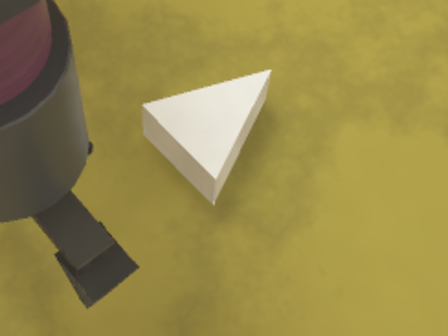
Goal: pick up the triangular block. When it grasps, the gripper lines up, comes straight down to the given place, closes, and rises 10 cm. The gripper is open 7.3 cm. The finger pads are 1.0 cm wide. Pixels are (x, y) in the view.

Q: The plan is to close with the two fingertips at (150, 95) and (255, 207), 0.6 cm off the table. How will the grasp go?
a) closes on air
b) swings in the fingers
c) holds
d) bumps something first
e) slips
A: c
